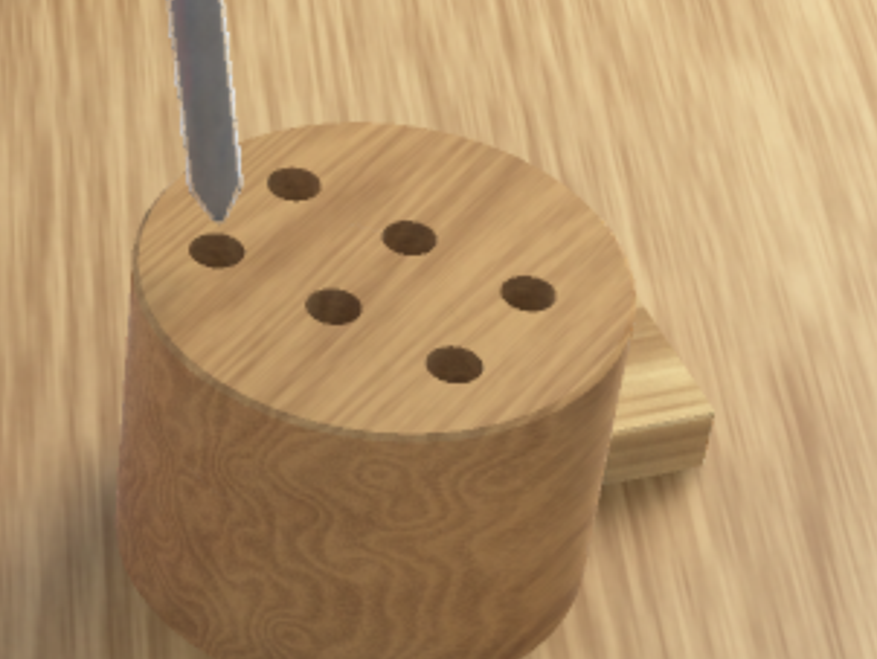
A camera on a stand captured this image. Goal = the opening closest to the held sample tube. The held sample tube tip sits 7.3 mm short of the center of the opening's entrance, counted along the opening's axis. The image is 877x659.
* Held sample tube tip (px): (219, 219)
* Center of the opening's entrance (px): (216, 250)
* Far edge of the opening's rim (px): (218, 233)
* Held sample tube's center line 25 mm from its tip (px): (208, 120)
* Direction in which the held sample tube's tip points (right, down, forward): [0.11, 0.61, 0.78]
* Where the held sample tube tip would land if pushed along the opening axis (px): (216, 250)
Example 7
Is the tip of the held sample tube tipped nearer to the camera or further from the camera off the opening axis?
Further
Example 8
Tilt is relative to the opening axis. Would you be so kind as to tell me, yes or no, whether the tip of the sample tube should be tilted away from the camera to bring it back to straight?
No
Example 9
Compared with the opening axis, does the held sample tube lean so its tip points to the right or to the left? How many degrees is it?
8° right
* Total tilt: 11°
